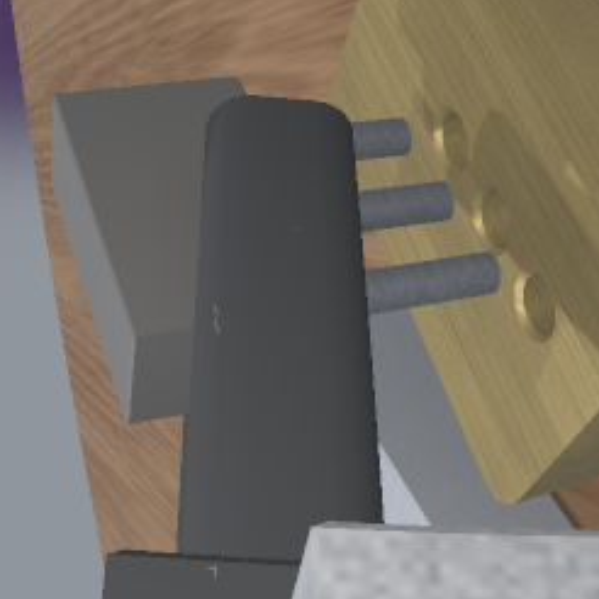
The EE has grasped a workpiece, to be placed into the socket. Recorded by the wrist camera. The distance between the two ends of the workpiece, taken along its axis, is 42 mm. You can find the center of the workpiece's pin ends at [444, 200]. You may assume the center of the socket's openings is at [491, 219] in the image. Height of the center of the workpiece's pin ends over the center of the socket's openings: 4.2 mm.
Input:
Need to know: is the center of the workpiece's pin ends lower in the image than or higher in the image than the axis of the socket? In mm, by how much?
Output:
higher, 3.2 mm

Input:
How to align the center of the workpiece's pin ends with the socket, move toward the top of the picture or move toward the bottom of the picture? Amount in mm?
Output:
down, 3.2 mm

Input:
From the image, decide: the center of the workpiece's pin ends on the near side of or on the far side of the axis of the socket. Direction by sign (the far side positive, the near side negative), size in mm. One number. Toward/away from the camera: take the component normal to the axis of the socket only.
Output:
2.7

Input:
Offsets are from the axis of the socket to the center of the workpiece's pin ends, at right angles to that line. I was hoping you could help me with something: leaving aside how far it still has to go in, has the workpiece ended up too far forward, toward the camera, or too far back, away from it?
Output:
back

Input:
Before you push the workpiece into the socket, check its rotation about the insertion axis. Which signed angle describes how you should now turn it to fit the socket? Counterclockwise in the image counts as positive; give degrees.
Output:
-11.3°

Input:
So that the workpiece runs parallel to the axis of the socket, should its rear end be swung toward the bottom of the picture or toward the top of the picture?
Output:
down

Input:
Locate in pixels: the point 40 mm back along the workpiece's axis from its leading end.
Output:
[106, 245]

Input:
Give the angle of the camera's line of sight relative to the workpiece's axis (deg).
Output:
62.1 degrees

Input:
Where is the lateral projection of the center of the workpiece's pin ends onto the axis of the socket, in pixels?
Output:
[459, 225]

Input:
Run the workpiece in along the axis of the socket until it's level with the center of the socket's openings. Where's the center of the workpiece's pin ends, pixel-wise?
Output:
[475, 195]

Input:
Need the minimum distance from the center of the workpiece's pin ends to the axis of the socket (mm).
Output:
4.2 mm
